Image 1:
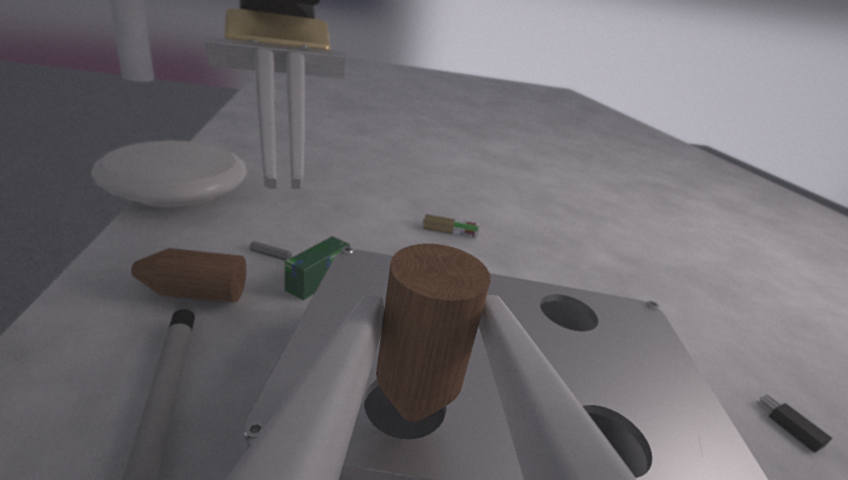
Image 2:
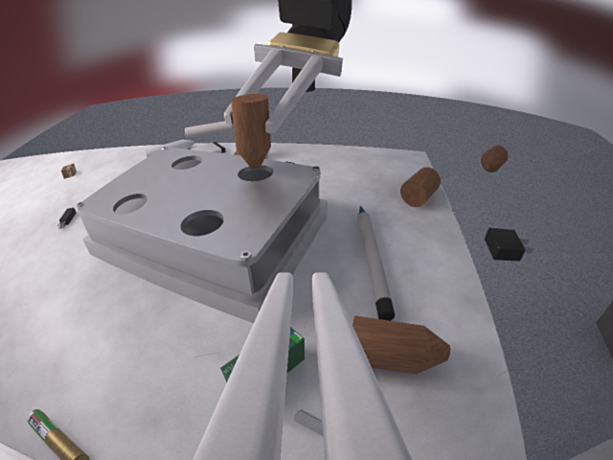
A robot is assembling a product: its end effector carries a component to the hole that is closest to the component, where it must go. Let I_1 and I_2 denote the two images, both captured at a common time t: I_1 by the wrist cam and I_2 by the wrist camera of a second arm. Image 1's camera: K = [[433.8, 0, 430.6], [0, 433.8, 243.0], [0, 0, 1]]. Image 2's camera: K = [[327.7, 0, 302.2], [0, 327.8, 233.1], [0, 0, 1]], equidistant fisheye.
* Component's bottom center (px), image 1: (412,409)
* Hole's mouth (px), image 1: (405,402)
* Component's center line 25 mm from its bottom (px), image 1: (422,358)
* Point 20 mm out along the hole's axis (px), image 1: (412,363)
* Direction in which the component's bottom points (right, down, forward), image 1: [-0.16, 0.86, 0.48]
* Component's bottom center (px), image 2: (255,165)
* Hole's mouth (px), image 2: (255,172)
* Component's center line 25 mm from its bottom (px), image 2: (252,139)
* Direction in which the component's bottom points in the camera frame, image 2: [0.01, 0.79, 0.61]
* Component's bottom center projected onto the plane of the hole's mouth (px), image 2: (255,169)
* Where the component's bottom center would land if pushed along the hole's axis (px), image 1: (411,416)
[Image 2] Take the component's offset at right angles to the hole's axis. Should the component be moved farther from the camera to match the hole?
No
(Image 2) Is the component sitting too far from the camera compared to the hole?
Yes
